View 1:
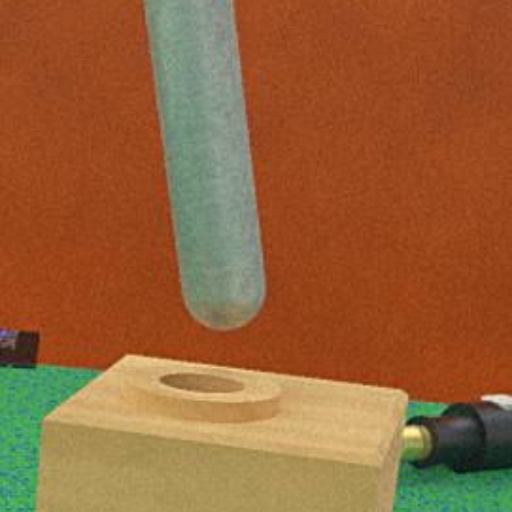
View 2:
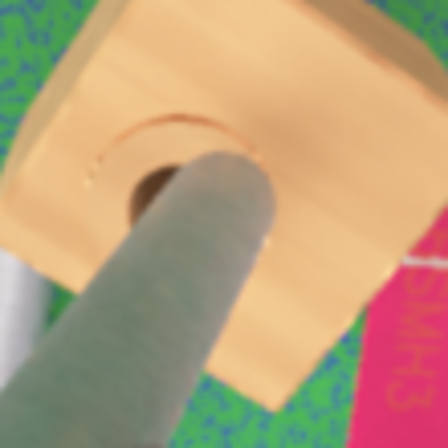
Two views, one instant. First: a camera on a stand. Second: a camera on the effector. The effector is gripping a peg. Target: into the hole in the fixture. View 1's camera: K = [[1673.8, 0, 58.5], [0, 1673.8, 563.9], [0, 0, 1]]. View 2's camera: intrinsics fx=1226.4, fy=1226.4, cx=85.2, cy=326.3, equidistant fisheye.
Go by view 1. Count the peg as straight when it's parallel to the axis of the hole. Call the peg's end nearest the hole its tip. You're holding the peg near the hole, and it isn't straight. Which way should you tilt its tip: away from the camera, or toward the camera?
toward

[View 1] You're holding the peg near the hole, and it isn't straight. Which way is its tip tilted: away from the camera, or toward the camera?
away

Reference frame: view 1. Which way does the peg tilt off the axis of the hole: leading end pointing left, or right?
Right

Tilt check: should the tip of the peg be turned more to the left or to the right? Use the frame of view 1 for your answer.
left

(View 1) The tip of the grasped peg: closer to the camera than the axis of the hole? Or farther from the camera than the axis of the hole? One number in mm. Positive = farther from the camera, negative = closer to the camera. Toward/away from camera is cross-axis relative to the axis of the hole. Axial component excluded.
8.9
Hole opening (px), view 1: (202, 383)
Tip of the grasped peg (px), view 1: (228, 328)
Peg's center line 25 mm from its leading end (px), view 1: (211, 185)
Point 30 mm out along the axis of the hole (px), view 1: (220, 206)
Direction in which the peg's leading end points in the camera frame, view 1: [0.15, 0.93, 0.33]
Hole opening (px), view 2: (179, 213)
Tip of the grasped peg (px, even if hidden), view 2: (231, 190)
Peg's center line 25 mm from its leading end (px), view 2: (192, 252)
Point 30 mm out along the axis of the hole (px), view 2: (178, 305)
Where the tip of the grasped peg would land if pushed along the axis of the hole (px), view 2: (228, 170)
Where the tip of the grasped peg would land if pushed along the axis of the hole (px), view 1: (224, 374)

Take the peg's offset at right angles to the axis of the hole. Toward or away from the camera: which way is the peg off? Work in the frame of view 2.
Toward the camera

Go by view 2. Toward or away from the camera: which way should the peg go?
Away from the camera
